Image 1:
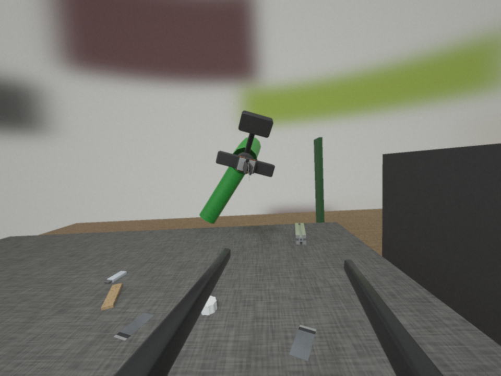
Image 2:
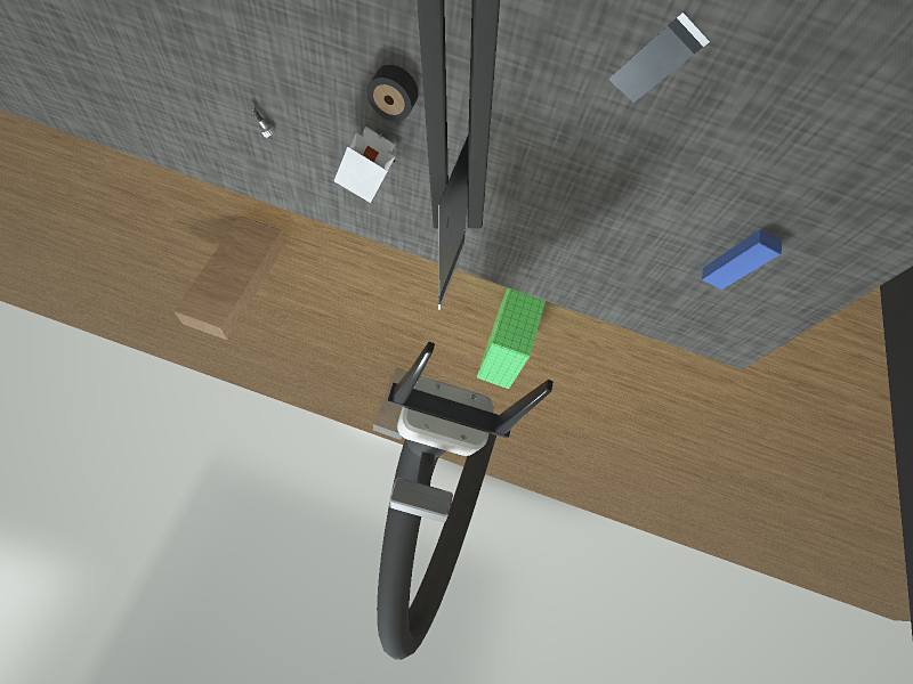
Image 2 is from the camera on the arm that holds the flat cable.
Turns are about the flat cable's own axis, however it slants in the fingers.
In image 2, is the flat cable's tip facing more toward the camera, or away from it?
away

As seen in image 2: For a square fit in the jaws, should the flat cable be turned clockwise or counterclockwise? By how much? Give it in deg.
counterclockwise, 19°
